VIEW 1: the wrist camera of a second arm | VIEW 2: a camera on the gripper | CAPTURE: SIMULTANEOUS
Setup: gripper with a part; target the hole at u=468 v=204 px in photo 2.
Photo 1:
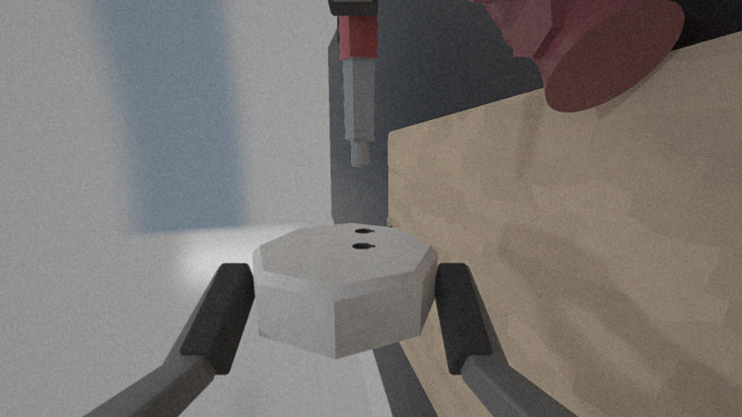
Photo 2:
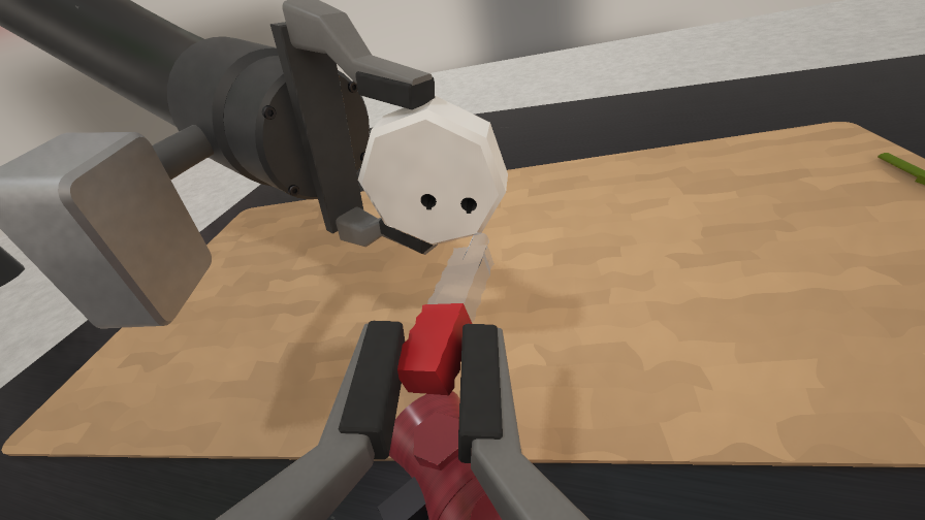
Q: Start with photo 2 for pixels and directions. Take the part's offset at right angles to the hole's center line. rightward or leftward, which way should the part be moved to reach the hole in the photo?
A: leftward
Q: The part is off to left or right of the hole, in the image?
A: Right
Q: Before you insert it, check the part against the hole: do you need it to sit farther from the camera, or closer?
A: Farther
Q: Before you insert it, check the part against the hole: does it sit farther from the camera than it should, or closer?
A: Closer
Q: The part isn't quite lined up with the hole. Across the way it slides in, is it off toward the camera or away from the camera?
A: toward
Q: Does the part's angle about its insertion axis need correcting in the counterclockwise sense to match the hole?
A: No.
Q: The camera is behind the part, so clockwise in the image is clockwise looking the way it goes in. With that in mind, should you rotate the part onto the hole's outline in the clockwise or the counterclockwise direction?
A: Rotate it in the clockwise direction.
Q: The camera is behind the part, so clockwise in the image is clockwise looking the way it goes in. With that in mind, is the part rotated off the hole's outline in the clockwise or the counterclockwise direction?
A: It's rotated off in the counterclockwise direction.
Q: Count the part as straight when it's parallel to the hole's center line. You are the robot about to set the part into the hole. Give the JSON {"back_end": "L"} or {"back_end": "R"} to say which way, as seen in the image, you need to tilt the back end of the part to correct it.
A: {"back_end": "R"}
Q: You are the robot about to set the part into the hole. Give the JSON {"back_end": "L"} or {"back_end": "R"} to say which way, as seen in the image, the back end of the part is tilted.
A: {"back_end": "L"}
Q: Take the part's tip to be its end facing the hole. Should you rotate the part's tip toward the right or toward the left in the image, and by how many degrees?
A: Toward the left, 7.9°
